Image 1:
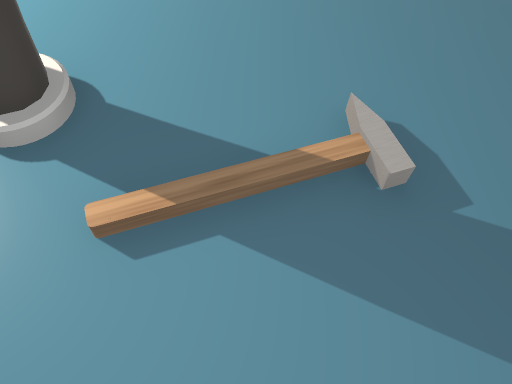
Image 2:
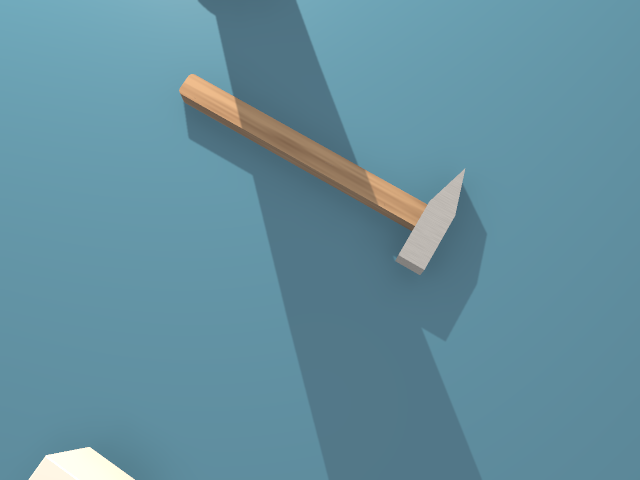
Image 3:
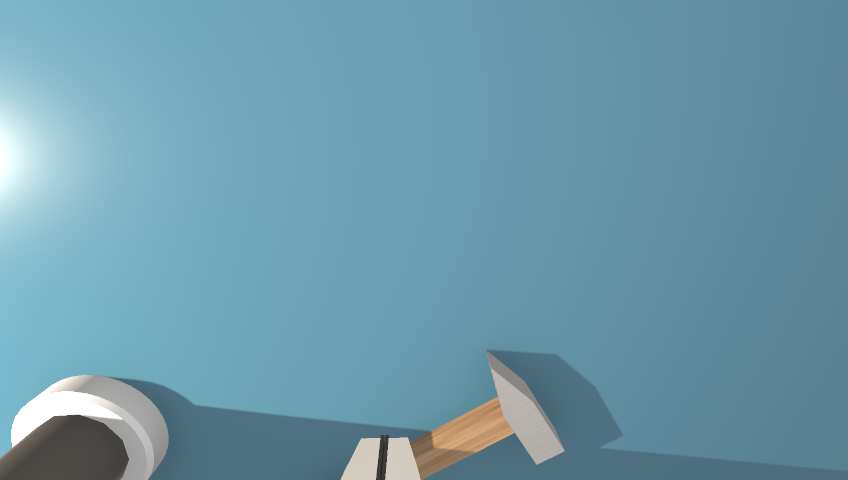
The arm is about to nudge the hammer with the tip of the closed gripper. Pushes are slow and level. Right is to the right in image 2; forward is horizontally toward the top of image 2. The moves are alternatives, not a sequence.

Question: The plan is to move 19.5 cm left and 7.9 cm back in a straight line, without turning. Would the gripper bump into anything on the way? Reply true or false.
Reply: false

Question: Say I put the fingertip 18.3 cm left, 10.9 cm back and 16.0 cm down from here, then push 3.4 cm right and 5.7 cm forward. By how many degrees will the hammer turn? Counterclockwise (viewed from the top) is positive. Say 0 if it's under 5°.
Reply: -21

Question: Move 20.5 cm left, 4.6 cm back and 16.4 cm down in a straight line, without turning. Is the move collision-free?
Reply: No
